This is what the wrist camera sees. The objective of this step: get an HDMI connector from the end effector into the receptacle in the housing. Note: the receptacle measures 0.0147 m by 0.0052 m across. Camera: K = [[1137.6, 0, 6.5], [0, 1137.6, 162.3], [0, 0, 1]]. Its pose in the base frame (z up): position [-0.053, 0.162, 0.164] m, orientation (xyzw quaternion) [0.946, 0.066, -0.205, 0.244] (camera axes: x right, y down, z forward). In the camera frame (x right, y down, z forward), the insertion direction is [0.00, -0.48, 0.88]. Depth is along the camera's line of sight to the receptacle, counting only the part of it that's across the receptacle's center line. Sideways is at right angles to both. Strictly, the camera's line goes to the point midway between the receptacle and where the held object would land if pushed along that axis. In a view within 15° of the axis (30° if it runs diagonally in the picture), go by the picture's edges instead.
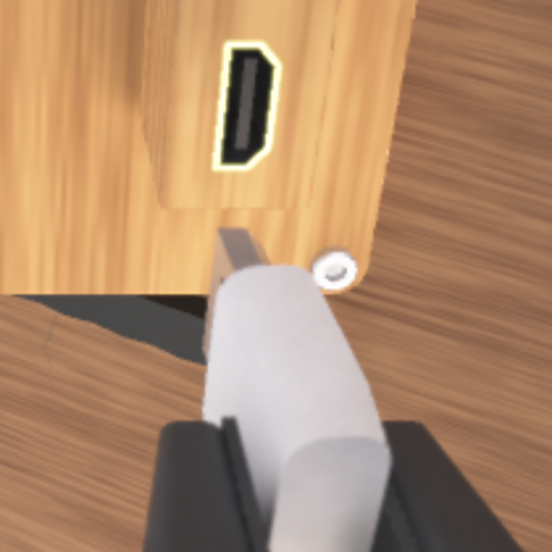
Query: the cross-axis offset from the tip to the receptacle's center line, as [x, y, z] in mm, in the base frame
[5.1, 6.0, -2.4]
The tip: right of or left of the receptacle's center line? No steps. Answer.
Left
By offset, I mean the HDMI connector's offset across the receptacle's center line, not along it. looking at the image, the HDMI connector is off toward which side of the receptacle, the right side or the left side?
the left side
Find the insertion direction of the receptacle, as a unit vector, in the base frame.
[-0.42, -0.01, -0.91]
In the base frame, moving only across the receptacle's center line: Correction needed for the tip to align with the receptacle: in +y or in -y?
+y
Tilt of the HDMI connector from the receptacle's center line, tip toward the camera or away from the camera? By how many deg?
Toward, 3 degrees
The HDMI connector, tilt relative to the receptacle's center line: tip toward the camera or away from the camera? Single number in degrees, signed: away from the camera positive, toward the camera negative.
-3
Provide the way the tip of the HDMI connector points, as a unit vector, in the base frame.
[-0.48, 0.02, -0.88]
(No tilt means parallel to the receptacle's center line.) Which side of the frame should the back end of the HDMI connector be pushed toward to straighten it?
Left
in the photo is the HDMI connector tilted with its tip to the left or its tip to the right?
left
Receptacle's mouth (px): x=247, y=107
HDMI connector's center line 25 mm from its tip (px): x=311, y=486
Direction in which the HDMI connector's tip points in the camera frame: [-0.07, -0.50, 0.86]
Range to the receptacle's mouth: 13.1 cm
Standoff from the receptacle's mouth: 27 mm
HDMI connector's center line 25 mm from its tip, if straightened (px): x=290, y=479
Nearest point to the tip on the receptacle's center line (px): x=301, y=234
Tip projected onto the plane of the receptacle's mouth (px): x=191, y=154
